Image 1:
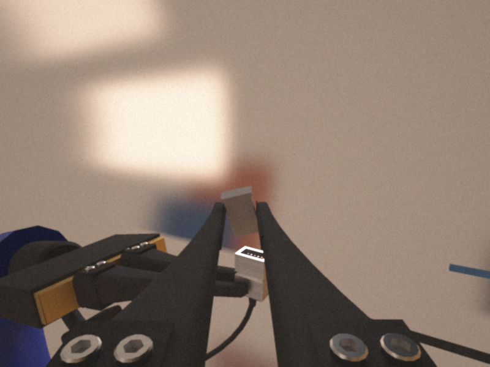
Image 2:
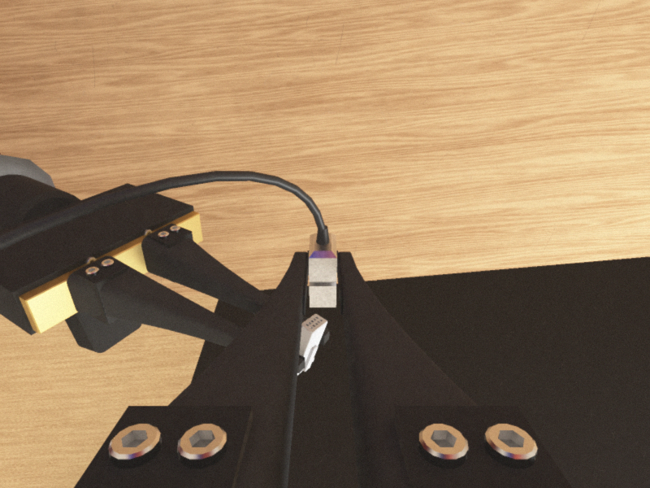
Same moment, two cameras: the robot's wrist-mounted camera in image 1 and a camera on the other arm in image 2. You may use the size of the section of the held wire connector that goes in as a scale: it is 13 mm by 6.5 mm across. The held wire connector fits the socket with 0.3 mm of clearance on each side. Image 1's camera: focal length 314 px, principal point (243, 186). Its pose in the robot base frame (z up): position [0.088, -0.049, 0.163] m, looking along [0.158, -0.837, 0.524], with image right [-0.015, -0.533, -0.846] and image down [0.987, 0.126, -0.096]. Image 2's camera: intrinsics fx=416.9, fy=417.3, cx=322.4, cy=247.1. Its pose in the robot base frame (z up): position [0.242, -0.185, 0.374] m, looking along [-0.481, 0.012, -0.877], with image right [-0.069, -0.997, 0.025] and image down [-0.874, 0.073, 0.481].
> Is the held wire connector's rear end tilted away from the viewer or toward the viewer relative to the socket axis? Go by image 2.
toward
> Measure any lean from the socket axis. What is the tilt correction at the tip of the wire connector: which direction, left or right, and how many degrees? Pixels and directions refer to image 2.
Left, 18°
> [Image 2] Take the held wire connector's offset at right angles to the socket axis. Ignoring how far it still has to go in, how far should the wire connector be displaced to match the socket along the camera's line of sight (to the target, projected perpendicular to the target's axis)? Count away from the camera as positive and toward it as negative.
+2.1 mm
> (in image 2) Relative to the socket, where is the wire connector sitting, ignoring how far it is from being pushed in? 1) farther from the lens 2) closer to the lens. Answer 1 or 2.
2
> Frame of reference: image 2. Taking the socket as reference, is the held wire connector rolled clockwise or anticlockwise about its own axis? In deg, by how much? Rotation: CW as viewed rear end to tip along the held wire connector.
anticlockwise, 31°
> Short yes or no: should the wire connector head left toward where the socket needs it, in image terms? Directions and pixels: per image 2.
No
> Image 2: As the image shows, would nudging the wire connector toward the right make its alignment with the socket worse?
No
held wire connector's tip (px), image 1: (247, 231)
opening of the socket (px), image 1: (253, 253)
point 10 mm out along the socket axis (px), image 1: (254, 235)
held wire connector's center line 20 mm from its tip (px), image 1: (237, 196)
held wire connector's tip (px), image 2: (314, 322)
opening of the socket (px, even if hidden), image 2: (322, 294)
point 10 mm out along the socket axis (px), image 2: (322, 313)
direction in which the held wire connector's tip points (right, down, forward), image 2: [0.32, -0.86, -0.40]
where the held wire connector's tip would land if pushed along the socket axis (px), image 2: (314, 297)
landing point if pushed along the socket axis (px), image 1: (246, 255)
